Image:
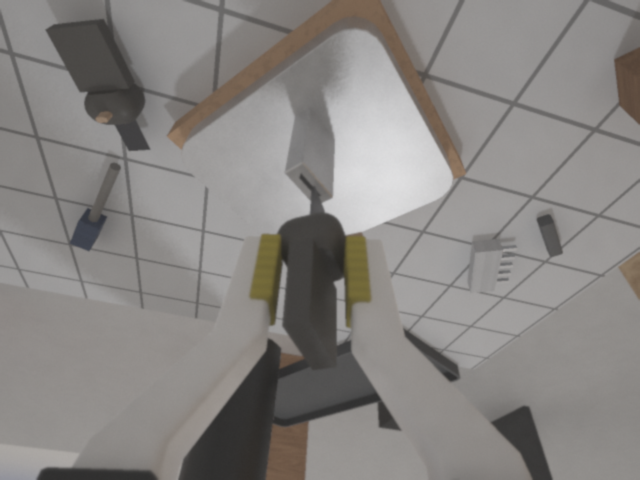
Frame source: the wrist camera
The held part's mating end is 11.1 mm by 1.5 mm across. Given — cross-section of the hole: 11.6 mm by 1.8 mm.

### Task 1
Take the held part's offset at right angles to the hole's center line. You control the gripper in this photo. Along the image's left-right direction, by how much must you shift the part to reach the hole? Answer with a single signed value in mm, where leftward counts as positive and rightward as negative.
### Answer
+3.1 mm

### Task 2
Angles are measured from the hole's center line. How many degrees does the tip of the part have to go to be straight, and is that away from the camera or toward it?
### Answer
3°, toward the camera

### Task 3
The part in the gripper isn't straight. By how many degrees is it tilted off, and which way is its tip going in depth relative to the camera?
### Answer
3°, tip away from the camera

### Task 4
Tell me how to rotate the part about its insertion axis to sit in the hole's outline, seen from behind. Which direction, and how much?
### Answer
Counterclockwise, 17 degrees

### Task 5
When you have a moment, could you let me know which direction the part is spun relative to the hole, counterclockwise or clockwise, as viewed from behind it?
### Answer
Clockwise

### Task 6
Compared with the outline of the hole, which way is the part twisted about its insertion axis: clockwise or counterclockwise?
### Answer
It's twisted clockwise.

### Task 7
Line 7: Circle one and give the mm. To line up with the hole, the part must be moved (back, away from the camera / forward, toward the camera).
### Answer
Forward, toward the camera, 2.5 mm

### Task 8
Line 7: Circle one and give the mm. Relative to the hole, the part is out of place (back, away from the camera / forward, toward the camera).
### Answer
Back, away from the camera, 2.5 mm

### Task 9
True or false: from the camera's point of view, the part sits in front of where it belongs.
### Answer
False
